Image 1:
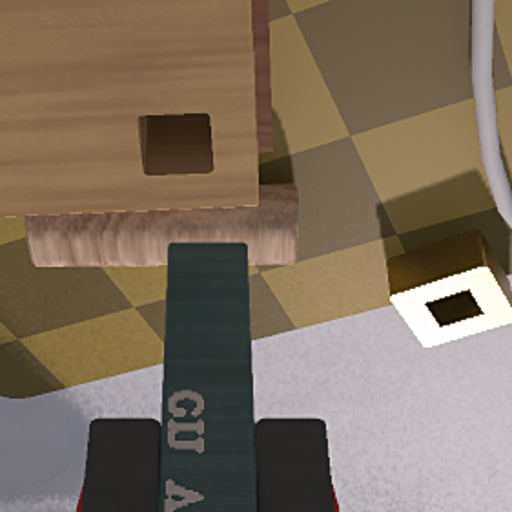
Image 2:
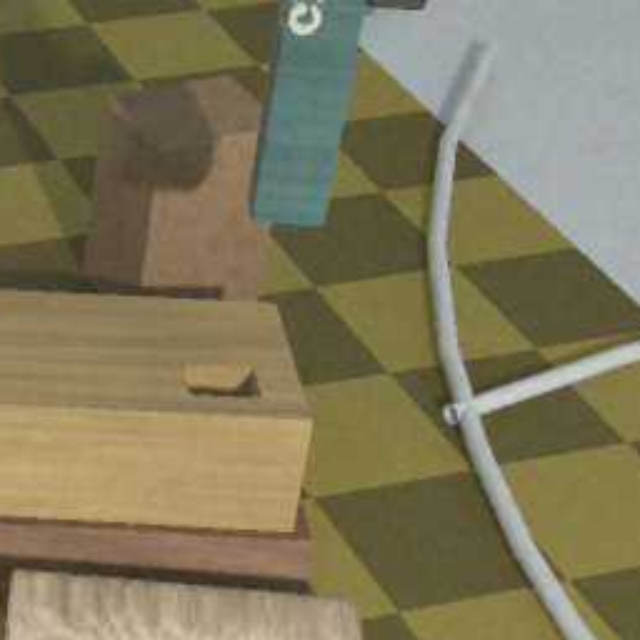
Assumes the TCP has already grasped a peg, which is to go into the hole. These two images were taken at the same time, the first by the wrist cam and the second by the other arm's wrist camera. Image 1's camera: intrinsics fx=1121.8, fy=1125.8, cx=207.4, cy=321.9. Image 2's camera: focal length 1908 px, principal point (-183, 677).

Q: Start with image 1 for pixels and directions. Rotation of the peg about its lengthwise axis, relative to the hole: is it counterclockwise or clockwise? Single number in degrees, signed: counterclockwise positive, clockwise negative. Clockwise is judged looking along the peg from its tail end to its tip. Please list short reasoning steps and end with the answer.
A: Across its tip, its midline runs from (168, 272) to (246, 272)
Matched to the hole, that would run from (168, 274) to (246, 270)
So it's rolled about 4° clockwise
=> -4
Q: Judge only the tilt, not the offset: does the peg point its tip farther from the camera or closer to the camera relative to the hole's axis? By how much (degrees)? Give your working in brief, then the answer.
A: If it were straight, the peg would be seen about 41° from end-on
It's seen about 41° from end-on
Its tail end leans 41 - 41 = 0°
=> 0 deg
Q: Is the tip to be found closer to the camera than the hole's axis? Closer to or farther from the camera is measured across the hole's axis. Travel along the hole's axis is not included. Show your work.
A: Image 1: tip at (207, 272), hole at (176, 145)
Image 2: tip at (285, 210), hole at (222, 381)
Let g be the gap along the axis, d the offset away from image 1's camera, and s the offset to the right in image 1
s ≈ 6.0 mm
In image 1 it looks 18.8 mm out along the axis: 0.57 g + 0.82 d - 0.02 s = 18.8
In image 2 it looks 28.7 mm out along the axis: 0.91 g - 0.41 d + 0.02 s = 28.7
Solving: g = 31.8 mm, d = 0.9 mm
=> No
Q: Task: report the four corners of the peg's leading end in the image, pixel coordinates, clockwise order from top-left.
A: (167, 242), (247, 242), (246, 301), (169, 301)
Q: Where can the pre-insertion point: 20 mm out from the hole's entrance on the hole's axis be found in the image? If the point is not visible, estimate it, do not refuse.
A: (171, 217)
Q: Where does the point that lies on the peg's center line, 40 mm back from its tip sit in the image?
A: (207, 481)
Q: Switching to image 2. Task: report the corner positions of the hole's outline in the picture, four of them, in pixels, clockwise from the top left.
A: (183, 364), (254, 368), (261, 398), (189, 394)
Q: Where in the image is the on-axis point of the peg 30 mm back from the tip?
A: (317, 25)
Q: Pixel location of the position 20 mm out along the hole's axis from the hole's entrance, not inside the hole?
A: (238, 273)
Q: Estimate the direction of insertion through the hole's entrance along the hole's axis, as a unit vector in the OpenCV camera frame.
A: [-0.02, 0.83, 0.55]
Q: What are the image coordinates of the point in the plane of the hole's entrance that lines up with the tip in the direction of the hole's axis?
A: (257, 387)
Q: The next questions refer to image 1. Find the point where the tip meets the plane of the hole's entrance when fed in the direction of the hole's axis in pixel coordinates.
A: (210, 151)
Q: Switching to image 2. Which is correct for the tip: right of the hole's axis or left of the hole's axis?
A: Right
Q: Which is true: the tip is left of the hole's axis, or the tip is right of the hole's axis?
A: Right
